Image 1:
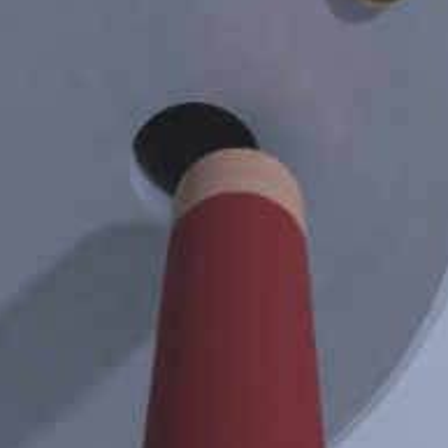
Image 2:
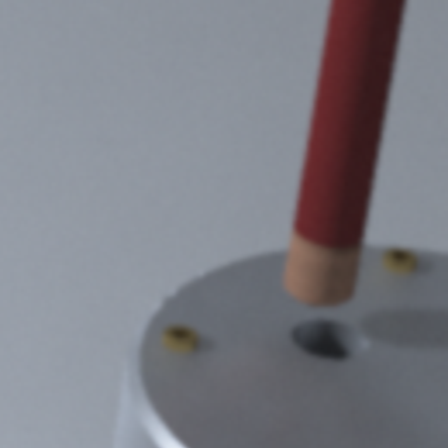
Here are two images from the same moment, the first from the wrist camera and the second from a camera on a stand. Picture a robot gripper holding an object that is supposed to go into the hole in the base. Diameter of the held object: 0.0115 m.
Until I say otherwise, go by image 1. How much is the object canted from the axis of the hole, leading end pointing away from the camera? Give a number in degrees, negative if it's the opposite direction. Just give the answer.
0

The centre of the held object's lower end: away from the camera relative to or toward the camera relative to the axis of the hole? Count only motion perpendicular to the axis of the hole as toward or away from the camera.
away

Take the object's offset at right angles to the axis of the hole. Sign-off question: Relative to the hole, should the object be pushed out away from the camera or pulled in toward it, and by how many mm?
In toward the camera, 1.2 mm

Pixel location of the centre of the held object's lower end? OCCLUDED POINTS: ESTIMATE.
(238, 205)

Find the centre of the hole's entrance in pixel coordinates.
(195, 164)

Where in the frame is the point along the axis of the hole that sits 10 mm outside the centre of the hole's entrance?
(191, 204)

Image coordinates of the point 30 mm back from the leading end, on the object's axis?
(235, 360)

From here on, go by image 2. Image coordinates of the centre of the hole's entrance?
(328, 339)

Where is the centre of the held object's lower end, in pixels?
(318, 292)

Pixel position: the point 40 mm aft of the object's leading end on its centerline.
(356, 72)

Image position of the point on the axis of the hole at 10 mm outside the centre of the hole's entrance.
(338, 285)

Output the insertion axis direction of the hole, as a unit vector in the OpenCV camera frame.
[-0.12, 0.87, 0.48]

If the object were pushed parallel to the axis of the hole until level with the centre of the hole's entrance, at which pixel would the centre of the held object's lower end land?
(312, 326)

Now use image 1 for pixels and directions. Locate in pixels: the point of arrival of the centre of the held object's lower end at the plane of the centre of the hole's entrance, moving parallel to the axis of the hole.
(238, 179)
